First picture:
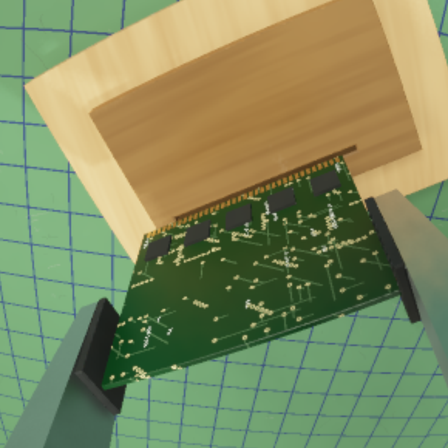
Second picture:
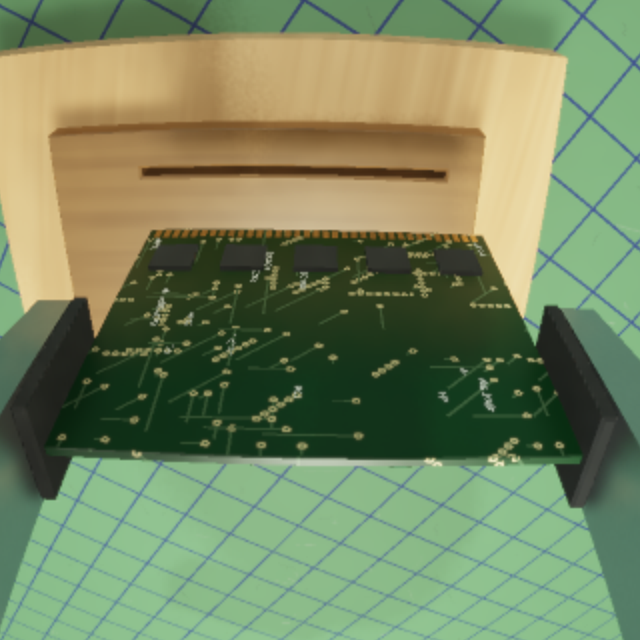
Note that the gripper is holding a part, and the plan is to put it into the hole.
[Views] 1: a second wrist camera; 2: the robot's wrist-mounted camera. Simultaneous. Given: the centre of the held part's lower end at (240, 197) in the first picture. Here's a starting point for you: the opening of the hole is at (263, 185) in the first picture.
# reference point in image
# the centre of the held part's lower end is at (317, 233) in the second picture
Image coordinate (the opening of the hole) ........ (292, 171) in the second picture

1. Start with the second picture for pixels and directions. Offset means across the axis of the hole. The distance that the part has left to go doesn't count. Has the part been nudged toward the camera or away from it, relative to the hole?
Away from it
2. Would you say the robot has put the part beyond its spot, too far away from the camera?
Yes
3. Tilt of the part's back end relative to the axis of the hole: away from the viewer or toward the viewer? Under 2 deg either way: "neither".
neither
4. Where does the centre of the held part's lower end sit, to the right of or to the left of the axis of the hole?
Right
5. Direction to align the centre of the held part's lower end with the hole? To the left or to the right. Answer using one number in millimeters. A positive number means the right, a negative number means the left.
-6.5
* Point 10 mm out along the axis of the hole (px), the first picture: (264, 198)
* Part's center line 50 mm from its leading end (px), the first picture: (239, 292)
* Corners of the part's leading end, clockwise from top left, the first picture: (147, 232), (337, 156), (339, 160), (150, 236)
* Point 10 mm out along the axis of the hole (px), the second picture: (290, 185)
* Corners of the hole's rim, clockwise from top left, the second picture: (145, 168), (442, 171), (441, 180), (145, 176)
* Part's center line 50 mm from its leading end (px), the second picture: (314, 370)
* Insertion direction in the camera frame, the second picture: [0.00, -0.56, 0.83]
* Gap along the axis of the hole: 18.4 mm
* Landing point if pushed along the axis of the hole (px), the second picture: (317, 201)
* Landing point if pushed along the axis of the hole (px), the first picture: (240, 174)
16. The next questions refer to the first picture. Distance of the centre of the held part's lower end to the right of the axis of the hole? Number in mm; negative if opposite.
-8.4
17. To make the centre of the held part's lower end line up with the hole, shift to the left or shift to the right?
Right
